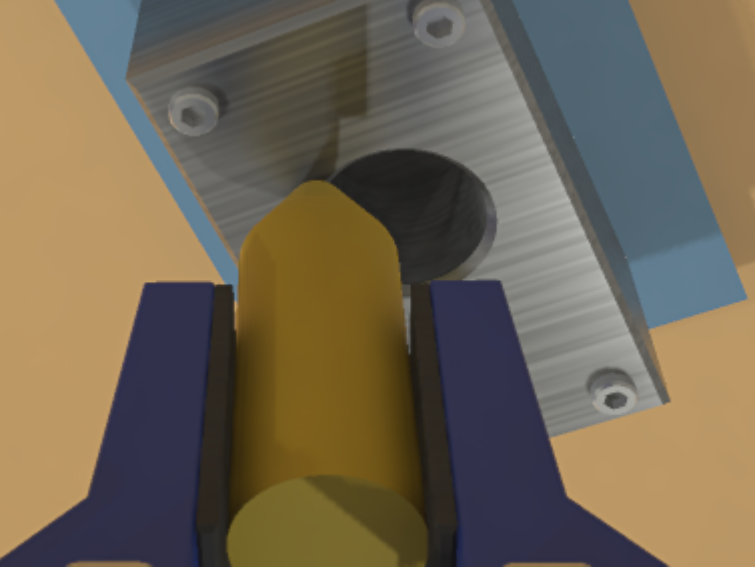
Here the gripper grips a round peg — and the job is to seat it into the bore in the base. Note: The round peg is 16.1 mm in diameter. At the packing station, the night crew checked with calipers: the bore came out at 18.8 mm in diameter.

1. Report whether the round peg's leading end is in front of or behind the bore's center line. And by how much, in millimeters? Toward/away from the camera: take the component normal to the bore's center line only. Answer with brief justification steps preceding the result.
Leading end at [316, 200], bore at [401, 225]
Gap along the axis ≈ 1.4 mm
Pushed straight in, it lands at [316, 191]
Its miss has a component of 37.2 px toward the viewer
Scale that way ≈ 7.28 px/mm
Offset = 37.2 / 7.28 = 5.1 mm
Final answer: 5.1 mm in front
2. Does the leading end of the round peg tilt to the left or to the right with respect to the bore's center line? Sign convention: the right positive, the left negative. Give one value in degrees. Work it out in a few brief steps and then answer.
Leading end at [316, 200]
30 mm back along its center line: [324, 428]
If it were straight, that would be at [319, 428]
The difference has a component of 4.5 px to the right
At about 11.46 px/mm, that's 4.5 / 11.46 = 0.4 mm
Its tail end leans asin(0.4 / 30) = 1° that way, so its leading end points to the left
Final answer: -1
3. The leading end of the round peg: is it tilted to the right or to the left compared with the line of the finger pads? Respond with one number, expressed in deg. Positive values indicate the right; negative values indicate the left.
-1
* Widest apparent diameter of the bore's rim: 172 px
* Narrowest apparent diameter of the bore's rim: 134 px
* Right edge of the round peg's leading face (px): [341, 199]
